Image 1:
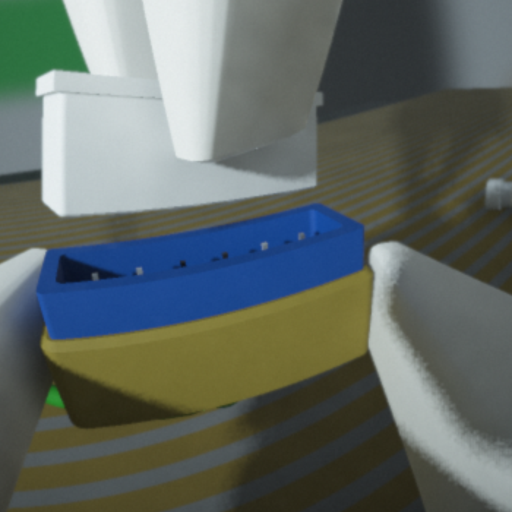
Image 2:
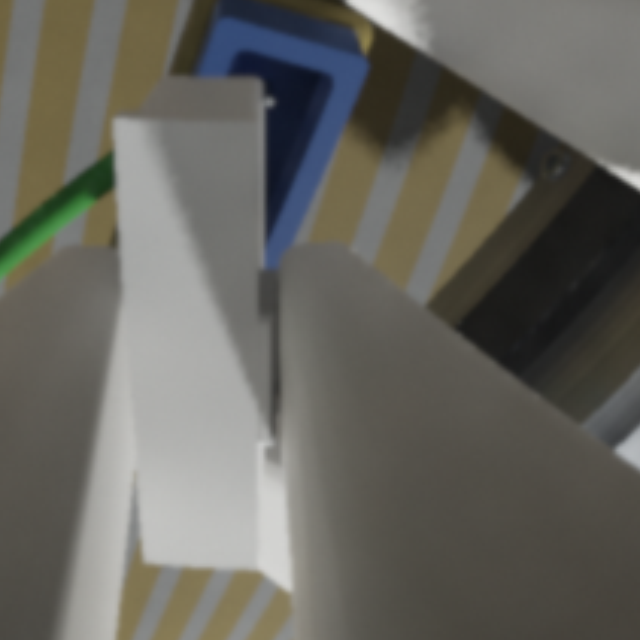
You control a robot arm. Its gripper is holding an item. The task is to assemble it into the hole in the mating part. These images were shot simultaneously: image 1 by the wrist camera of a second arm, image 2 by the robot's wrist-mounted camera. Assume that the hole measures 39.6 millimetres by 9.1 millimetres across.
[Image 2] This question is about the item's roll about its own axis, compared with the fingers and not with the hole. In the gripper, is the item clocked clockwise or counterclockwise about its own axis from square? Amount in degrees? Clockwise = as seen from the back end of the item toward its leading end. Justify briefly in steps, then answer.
Across its leading end, its midline runs from (165, 286) to (264, 289)
Square in the fingers, that would run from (165, 287) to (264, 289)
So it's rolled about 1° clockwise
So: 1 degree clockwise

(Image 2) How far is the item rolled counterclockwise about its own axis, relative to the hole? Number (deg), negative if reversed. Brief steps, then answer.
Across its leading end, its midline runs from (165, 286) to (264, 289)
Matched to the hole, that would run from (167, 272) to (261, 303)
So it's rolled about 20° counterclockwise
So: 20

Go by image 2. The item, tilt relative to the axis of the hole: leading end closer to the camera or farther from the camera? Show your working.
If it were straight, the item would be seen about 38° from end-on
It's seen about 29° from end-on
Its back end leans 38 - 29 = 9° closer to the camera, so its leading end points farther from the camera
So: farther

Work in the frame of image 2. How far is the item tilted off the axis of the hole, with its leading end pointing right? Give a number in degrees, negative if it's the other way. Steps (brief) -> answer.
Leading end at (214, 288)
10 mm back along its center line: (200, 349)
If it were straight, that would be at (210, 365)
The difference has a component of 10.5 px left
At about 13.42 px/mm, that's 10.5 / 13.42 = 0.8 mm
Its back end leans asin(0.8 / 10) = 5° that way, so its leading end points right
So: 5

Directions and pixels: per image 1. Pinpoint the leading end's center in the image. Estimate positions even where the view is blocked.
(197, 199)

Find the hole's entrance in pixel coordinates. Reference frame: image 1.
(202, 247)

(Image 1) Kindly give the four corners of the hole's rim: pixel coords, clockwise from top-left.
(59, 254), (313, 209), (345, 226), (54, 284)

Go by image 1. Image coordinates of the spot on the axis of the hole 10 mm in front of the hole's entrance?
(195, 179)

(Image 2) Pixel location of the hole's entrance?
(215, 242)

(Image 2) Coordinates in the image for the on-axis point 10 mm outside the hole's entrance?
(212, 308)

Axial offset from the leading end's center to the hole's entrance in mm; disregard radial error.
7.3 mm

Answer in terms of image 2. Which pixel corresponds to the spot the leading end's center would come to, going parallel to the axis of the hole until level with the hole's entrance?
(217, 242)

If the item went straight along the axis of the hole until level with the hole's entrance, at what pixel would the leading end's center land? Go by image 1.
(203, 248)
